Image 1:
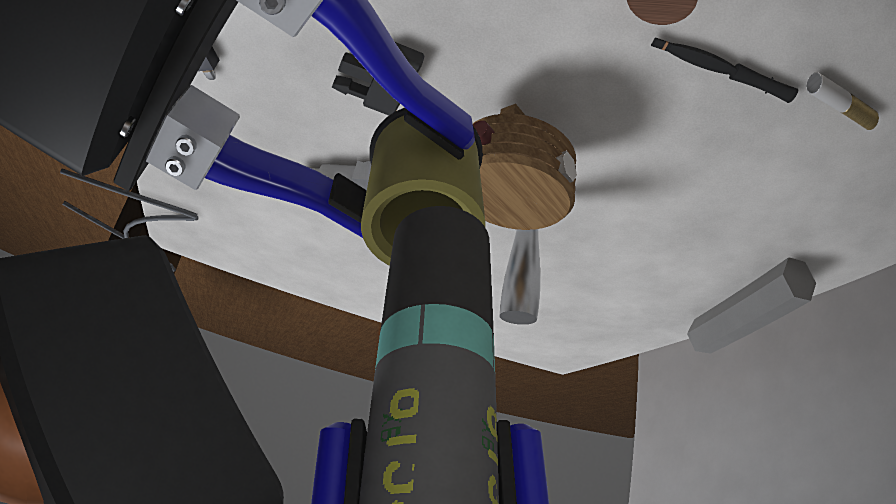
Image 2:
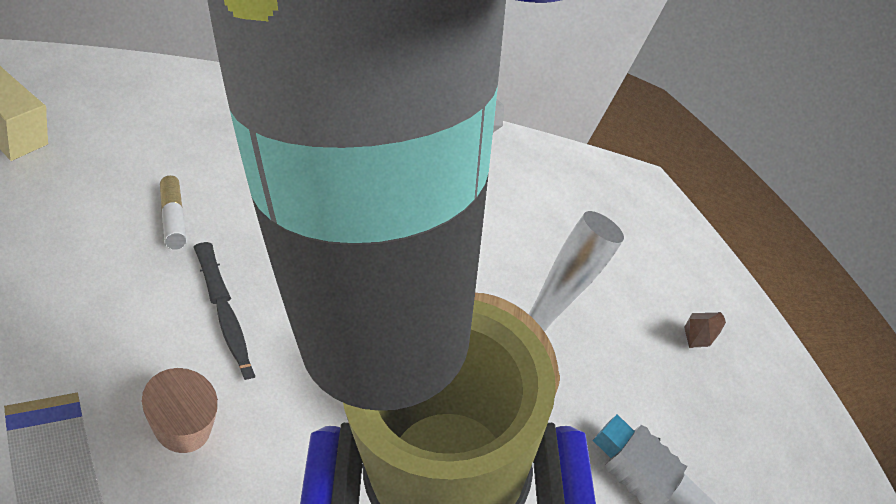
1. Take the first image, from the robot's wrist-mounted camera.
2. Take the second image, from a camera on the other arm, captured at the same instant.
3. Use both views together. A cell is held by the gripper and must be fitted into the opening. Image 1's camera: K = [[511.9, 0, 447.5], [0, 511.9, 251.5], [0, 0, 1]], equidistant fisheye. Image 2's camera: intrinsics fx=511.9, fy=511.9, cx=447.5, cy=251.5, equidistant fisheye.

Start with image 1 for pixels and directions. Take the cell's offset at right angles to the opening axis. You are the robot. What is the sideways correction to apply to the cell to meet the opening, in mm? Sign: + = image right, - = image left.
-4.3 mm

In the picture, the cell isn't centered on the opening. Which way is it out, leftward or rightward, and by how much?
Rightward, 4.3 mm

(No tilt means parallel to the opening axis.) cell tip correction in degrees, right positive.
-2

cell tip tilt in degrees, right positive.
2

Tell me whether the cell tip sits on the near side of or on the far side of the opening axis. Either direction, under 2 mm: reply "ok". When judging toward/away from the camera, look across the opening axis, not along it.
near side

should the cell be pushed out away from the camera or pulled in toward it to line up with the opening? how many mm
pushed out away from the camera, 6.8 mm
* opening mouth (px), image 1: (423,230)
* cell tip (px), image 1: (441,242)
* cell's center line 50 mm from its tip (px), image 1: (431,459)
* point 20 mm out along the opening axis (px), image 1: (421,291)
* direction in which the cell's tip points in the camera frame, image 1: [0.03, -0.70, 0.72]
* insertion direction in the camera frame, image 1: [-0.01, -0.69, 0.72]
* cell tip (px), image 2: (384,336)
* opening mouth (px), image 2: (448,378)
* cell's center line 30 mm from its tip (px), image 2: (364,123)
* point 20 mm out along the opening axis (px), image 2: (449,284)
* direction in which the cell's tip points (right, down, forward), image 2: [-0.04, 0.70, 0.71]
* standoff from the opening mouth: 11.5 mm
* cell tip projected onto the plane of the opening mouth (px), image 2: (391,384)
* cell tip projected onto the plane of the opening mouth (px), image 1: (441,209)
